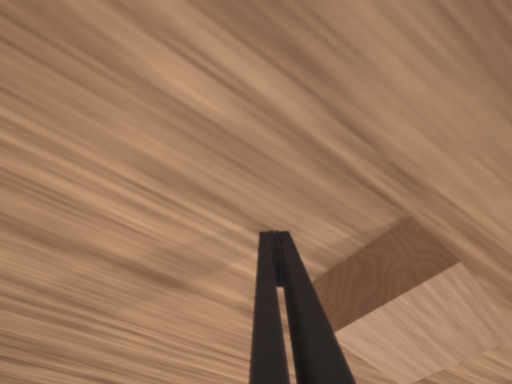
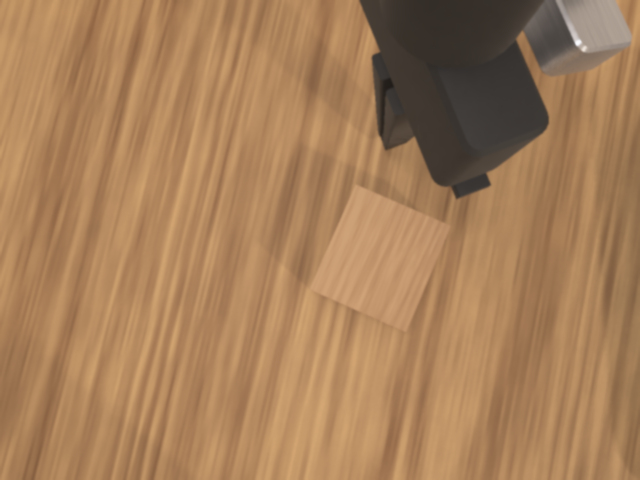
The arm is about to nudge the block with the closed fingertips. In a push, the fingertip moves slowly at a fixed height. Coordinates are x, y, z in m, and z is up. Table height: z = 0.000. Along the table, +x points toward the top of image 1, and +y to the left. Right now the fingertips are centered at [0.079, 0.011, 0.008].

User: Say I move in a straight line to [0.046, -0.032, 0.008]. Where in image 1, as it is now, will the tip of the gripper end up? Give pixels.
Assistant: [352, 291]

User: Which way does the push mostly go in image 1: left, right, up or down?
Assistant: right

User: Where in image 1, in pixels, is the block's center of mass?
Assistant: [406, 306]

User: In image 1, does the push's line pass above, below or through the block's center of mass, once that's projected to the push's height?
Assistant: Below it

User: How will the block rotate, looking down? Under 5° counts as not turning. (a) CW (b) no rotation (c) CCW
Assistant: c
